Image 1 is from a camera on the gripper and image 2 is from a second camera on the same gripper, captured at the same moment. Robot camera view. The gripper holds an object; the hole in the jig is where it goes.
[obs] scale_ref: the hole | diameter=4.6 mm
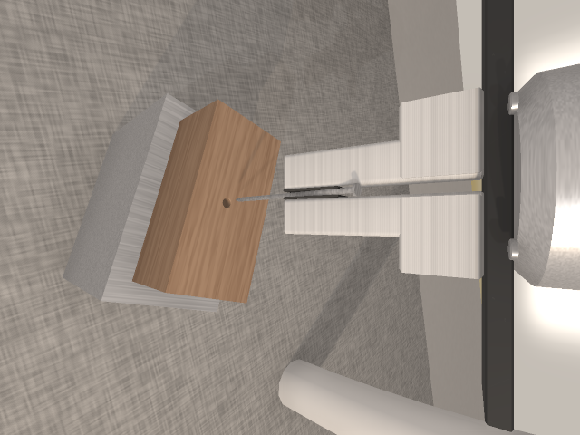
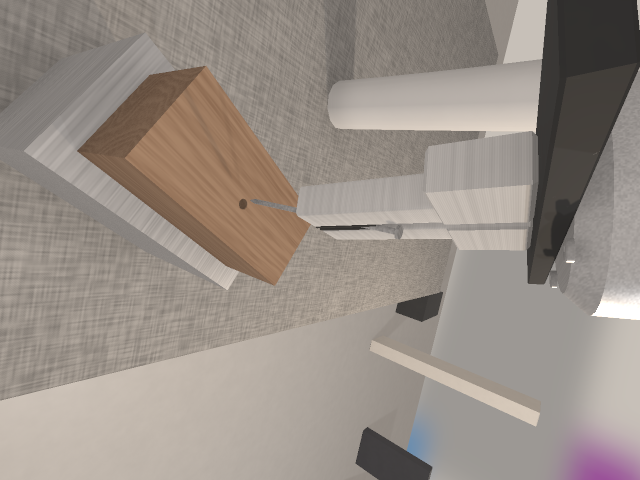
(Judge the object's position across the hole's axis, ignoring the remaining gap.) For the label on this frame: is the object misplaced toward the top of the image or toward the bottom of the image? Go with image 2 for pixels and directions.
Top
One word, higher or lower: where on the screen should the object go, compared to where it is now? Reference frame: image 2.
lower
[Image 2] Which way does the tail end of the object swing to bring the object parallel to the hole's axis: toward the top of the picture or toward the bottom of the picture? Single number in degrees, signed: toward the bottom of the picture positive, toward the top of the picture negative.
-0.3
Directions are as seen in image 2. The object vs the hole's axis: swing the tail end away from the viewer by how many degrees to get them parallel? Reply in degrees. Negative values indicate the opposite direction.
-1.3
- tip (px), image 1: (235, 199)
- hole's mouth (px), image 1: (227, 202)
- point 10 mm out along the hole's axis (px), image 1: (239, 201)
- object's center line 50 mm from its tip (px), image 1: (314, 193)
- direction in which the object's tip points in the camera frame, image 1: [-0.71, 0.00, 0.70]
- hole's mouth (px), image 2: (243, 203)
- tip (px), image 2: (250, 200)
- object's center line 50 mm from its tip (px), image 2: (350, 221)
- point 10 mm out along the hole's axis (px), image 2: (259, 207)
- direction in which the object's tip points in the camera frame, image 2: [-0.80, -0.22, 0.56]
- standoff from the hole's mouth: 4.6 mm
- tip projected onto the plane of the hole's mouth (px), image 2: (243, 198)
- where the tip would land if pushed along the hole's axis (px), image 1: (230, 200)
